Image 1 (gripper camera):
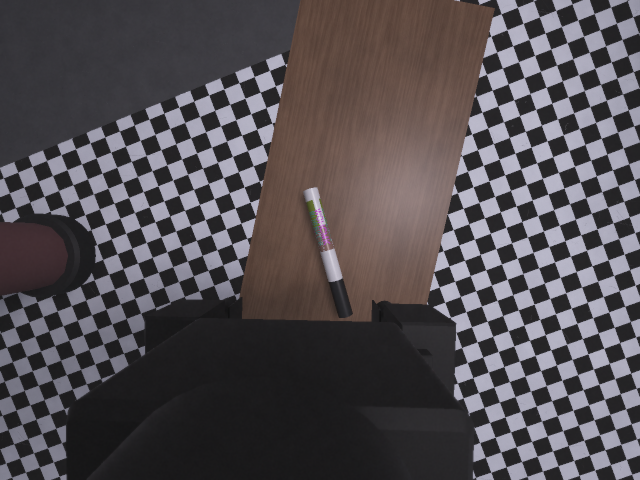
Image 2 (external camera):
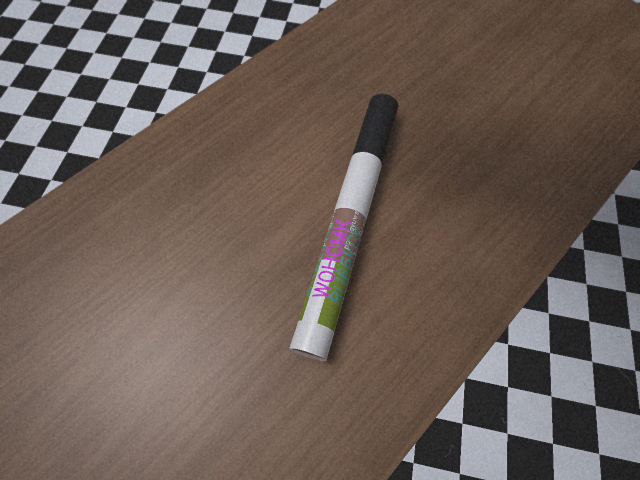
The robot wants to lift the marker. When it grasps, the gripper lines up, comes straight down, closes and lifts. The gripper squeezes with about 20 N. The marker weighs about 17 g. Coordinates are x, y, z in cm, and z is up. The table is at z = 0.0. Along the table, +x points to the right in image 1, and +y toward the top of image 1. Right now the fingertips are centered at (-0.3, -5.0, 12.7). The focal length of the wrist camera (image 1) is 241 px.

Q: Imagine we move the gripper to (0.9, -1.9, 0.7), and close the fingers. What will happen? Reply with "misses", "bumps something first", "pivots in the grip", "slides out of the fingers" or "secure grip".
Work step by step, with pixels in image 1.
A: Open fingertips: (290, 250) and (361, 251)
Their height above the table: 0.7 cm
Way in: clear.
The fingers overlap it by 0.9 cm from their tips.
Width at the pads: 2.2 cm
Once gripped, the pads press on it head-on.
Weight: about 17 g
Center of mass: (328, 253), 0.2 cm horizontally from the middle of where it's gripped
The pads can hold that.
Answer: secure grip
